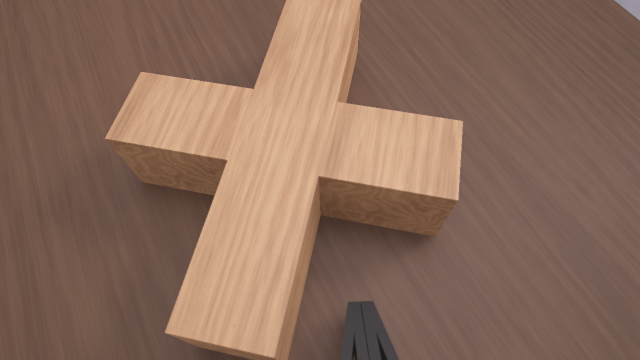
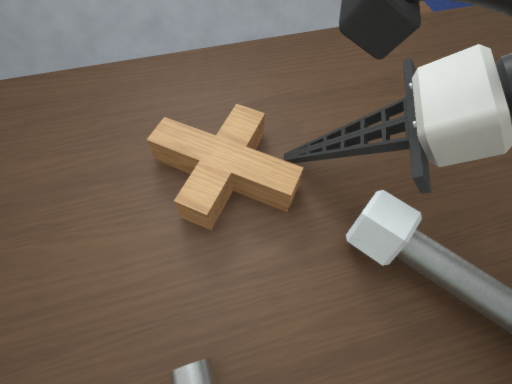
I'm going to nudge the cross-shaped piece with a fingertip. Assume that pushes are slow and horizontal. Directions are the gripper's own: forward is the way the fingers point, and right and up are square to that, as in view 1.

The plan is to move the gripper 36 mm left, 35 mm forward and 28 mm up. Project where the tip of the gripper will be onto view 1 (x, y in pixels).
(248, 181)

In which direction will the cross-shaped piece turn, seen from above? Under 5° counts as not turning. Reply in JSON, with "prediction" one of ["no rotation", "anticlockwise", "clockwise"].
{"prediction": "clockwise"}
